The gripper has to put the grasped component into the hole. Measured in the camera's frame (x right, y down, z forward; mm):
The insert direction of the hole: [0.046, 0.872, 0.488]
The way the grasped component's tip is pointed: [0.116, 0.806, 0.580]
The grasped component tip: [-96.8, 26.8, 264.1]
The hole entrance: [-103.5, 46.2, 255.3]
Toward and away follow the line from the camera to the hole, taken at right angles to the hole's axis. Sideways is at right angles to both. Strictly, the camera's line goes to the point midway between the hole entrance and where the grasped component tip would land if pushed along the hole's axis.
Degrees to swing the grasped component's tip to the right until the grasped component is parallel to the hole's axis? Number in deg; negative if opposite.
-7

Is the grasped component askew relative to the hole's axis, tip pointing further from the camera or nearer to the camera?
further

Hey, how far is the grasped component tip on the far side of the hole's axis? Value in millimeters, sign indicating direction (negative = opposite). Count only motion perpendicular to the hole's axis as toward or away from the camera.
11.9

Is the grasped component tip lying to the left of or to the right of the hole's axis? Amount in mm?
14.3 mm right
